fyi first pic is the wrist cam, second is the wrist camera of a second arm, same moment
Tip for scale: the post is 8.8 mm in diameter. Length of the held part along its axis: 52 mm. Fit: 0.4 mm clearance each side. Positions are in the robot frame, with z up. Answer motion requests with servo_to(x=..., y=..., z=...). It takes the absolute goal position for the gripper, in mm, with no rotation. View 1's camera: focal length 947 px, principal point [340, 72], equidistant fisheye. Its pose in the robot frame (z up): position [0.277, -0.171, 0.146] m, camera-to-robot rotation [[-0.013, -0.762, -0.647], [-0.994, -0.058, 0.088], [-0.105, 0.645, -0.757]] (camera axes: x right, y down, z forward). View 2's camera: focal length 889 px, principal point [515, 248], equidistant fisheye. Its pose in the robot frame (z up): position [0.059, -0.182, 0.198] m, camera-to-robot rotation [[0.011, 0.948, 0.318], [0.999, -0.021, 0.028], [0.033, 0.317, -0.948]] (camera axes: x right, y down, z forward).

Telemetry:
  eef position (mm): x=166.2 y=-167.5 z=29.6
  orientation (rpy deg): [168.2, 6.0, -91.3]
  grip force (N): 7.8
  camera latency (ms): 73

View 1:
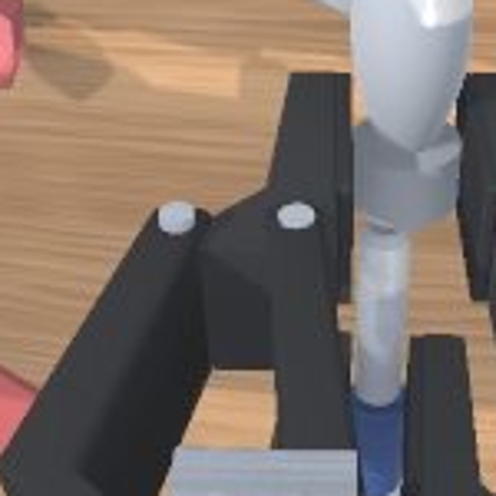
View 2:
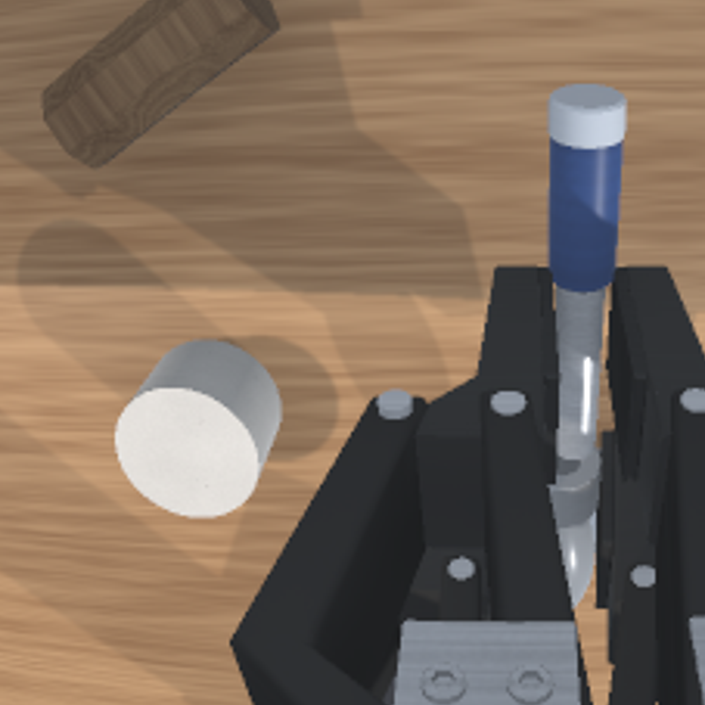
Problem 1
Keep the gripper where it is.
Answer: servo_to(x=166.2, y=-167.5, z=29.6)
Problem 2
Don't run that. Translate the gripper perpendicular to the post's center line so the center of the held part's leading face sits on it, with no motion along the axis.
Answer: servo_to(x=166.7, y=-164.9, z=31.9)
